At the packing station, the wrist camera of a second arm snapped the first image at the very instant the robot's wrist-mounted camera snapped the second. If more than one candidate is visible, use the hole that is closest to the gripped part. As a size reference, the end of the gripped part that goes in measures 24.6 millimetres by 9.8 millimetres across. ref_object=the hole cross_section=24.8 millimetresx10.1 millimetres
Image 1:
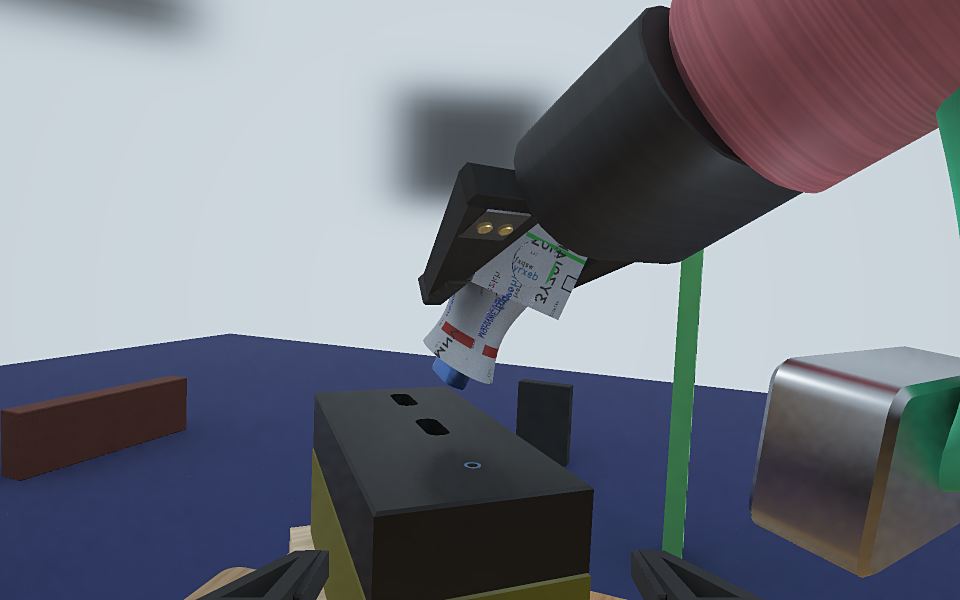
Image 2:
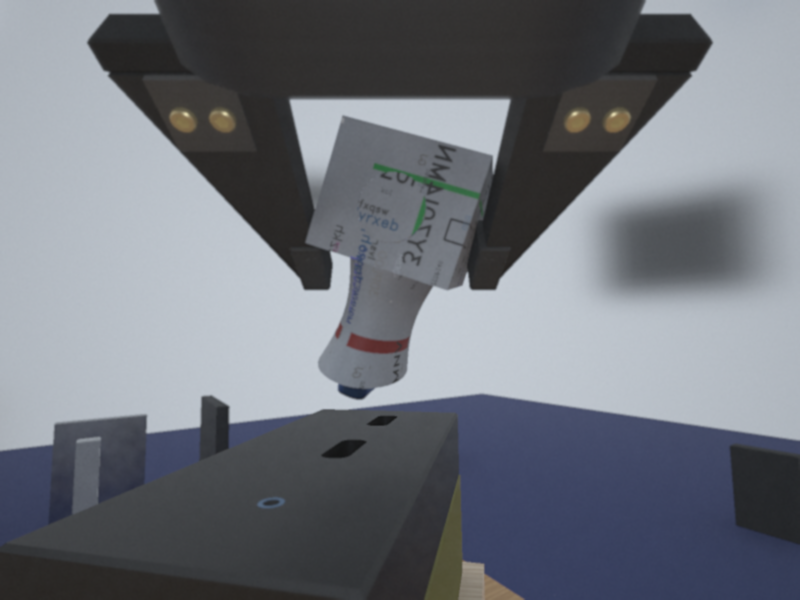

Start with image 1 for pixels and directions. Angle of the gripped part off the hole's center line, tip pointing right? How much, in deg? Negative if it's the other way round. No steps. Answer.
-22.3
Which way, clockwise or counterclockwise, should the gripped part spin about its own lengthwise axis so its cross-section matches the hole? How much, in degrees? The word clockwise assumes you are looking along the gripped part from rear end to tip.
1.7° clockwise
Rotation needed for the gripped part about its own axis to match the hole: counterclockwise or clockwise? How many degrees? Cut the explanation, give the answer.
1.7° clockwise
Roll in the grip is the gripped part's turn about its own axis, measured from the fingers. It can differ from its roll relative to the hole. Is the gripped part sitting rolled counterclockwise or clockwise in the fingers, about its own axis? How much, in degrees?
13.3° clockwise
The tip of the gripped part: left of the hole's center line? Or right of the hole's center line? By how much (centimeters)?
0.58 cm right
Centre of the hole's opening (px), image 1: (432, 426)
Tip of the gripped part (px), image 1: (447, 378)
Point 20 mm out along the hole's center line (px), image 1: (433, 380)
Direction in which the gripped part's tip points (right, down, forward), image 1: [-0.42, 0.91, 0.05]
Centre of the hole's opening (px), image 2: (345, 448)
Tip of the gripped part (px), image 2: (358, 387)
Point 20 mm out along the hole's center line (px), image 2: (345, 389)
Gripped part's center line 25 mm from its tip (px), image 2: (380, 319)
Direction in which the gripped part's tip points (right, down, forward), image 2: [-0.31, 0.94, 0.12]
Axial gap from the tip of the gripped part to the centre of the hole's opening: 2.11 cm
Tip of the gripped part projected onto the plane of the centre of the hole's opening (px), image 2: (358, 450)
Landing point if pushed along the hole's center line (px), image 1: (445, 426)
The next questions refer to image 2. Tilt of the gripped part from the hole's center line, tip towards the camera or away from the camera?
Away
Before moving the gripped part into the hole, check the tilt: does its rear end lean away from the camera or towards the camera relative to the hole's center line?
Towards
